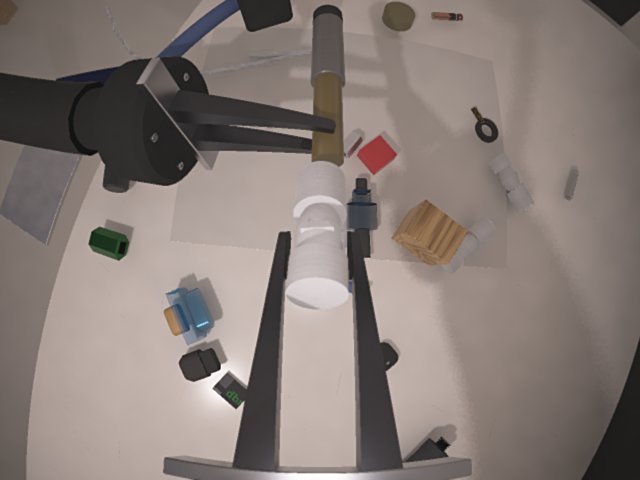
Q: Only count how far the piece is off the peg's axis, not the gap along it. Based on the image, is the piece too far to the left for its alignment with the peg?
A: Yes
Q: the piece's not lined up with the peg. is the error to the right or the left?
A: to the left
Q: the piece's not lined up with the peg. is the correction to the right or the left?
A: to the right
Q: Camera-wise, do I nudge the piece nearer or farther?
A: farther
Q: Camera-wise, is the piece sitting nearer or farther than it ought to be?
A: nearer
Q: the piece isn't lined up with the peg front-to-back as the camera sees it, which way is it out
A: forward, toward the camera
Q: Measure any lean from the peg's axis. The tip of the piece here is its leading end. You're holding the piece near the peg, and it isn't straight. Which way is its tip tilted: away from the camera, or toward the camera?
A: away
